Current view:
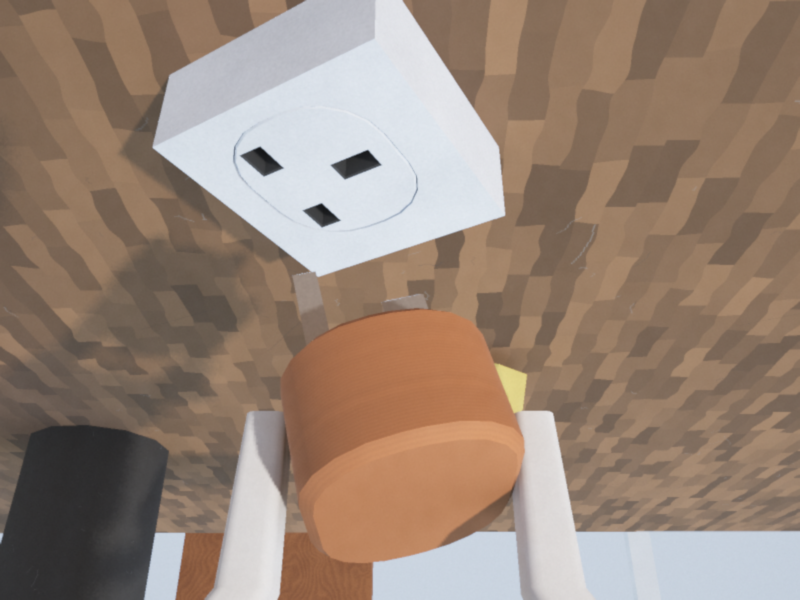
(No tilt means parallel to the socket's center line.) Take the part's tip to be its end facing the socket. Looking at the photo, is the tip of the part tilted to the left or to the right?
To the left.

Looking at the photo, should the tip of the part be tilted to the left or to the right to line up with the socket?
To the right.

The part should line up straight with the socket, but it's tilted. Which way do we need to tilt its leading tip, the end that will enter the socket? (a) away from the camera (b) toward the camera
b

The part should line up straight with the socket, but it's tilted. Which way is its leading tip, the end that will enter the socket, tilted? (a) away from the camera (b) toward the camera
a

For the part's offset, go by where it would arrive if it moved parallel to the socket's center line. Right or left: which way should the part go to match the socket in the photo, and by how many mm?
Left, 8.5 mm

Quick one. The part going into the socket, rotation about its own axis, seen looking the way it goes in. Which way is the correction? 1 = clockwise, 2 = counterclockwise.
2

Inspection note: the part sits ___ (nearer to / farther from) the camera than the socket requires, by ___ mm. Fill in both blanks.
Nearer to, 6.4 mm
